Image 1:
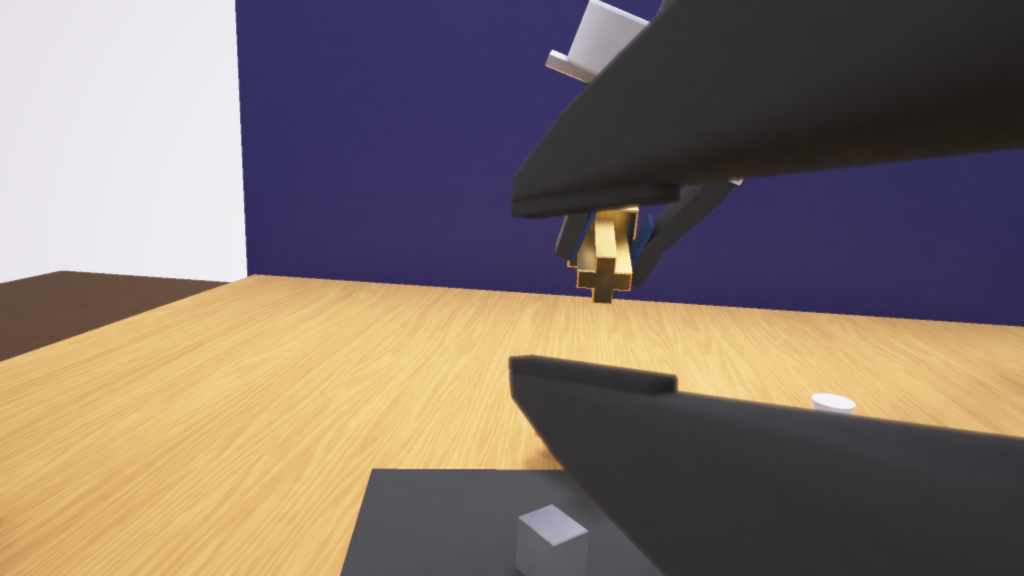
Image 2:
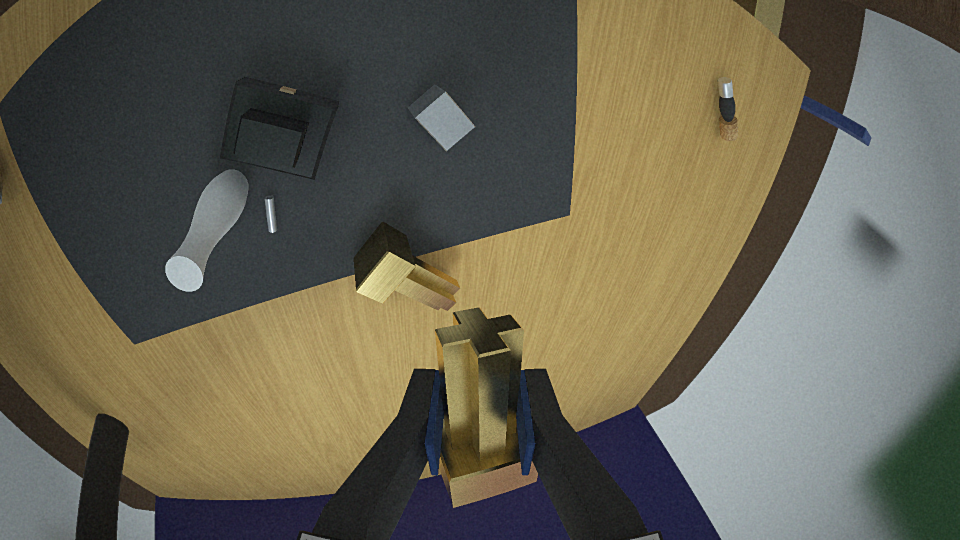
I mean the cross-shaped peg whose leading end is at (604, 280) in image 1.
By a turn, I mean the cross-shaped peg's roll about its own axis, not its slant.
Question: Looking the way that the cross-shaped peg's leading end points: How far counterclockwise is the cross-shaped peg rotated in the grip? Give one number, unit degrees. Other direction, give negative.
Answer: -19.6
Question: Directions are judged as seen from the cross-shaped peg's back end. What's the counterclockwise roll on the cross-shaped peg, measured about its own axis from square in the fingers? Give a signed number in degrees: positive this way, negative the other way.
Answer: -19.6
